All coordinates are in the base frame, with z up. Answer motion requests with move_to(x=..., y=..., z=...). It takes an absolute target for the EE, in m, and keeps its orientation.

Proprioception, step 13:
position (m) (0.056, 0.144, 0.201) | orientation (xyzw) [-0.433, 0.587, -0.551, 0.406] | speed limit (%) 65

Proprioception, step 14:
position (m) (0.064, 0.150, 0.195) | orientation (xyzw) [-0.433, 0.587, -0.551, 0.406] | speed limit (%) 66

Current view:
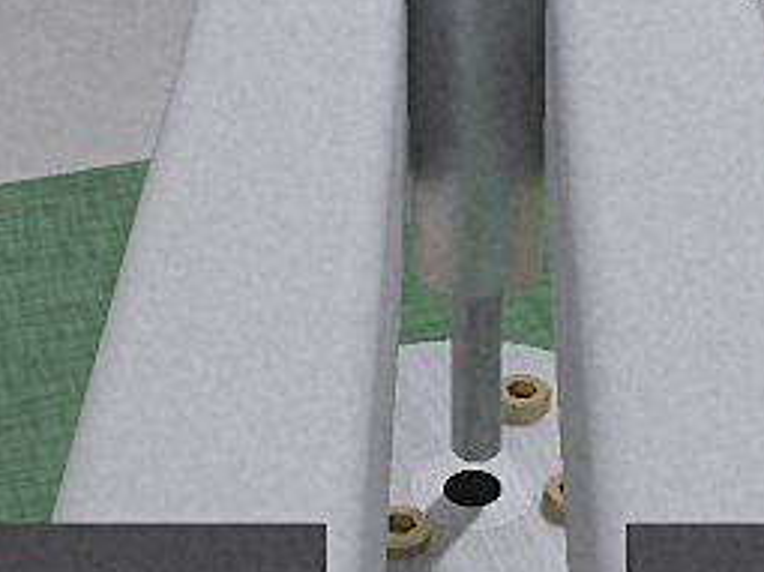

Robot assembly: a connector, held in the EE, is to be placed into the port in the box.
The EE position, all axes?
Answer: (0.064, 0.150, 0.195)

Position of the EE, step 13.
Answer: (0.056, 0.144, 0.201)

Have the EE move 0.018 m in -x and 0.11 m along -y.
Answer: move_to(x=0.046, y=0.040, z=0.195)

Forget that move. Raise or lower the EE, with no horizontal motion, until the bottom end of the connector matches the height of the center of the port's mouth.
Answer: move_to(x=0.064, y=0.150, z=0.191)
